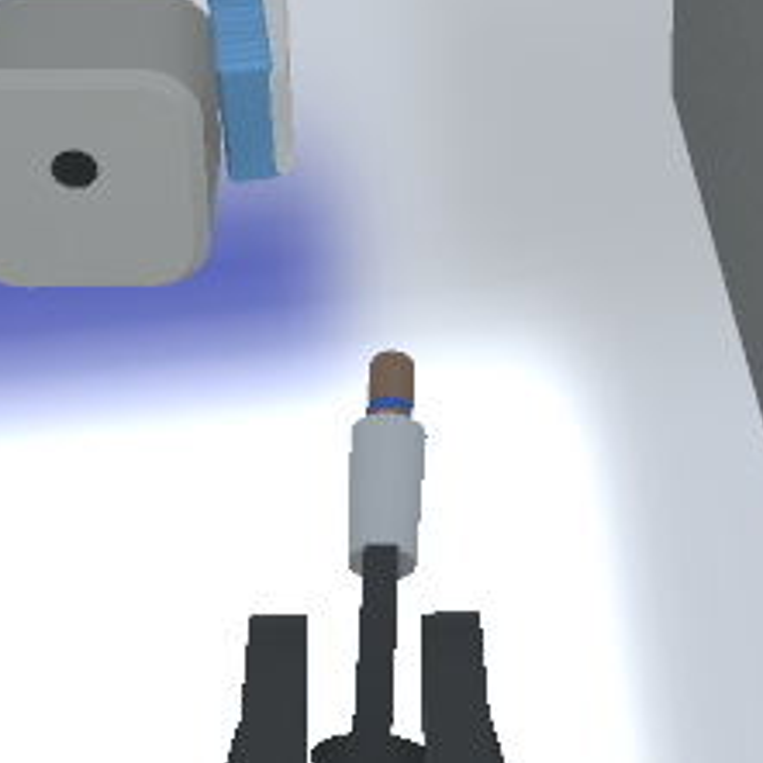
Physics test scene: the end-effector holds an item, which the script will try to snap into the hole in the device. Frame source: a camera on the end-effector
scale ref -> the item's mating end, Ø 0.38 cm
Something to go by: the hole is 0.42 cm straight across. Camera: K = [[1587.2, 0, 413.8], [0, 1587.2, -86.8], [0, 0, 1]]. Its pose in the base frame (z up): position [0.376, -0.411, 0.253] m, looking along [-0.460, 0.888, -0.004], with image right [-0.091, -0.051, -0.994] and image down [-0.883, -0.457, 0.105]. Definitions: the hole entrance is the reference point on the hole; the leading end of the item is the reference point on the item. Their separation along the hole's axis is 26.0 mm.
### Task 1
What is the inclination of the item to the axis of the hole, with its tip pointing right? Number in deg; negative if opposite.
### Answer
+2
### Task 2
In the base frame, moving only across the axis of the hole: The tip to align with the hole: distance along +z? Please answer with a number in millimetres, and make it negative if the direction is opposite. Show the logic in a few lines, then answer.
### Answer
Move right ≈ -30.1 mm, along [-0.24, -0.02, -0.97]
Move farther from the camera ≈ 3.4 mm, along [-0.97, 0.01, 0.24]
z: -30.1 × -0.97 + 3.4 × 0.24 = 30.0 mm
Final answer: +30.0
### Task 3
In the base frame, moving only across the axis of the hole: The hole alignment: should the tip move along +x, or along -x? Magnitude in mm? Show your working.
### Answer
Move right ≈ -30.1 mm, along [-0.24, -0.02, -0.97]
Move farther from the camera ≈ 3.4 mm, along [-0.97, 0.01, 0.24]
x: -30.1 × -0.24 + 3.4 × -0.97 = 3.9 mm
Final answer: +x, 3.9 mm
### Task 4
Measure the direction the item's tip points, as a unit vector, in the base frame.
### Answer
[0.22, 0.97, -0.11]
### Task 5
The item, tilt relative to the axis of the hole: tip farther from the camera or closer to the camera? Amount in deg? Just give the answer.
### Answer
closer, 13 deg
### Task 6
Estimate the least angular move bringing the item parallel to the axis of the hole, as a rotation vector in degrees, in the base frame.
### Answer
[5, 0, 12]
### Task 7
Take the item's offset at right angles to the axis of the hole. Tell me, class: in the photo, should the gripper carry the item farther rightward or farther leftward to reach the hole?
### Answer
It should carry it farther leftward.
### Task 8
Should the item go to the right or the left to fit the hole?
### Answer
It should go to the left.
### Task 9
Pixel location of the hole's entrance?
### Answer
[74, 169]
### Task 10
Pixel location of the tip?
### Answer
[392, 363]
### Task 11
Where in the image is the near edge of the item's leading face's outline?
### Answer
[395, 350]
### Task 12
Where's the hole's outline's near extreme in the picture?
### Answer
[75, 151]
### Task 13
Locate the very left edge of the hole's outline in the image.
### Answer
[52, 167]
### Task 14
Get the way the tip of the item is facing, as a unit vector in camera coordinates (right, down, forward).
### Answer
[0.04, -0.65, 0.76]
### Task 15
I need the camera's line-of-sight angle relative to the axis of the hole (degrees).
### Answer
38 deg
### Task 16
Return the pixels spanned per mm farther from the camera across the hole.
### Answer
8.4
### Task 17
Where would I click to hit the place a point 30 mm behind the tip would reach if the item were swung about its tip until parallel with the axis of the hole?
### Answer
[399, 686]
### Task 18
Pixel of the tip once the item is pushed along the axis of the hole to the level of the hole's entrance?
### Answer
[388, 173]
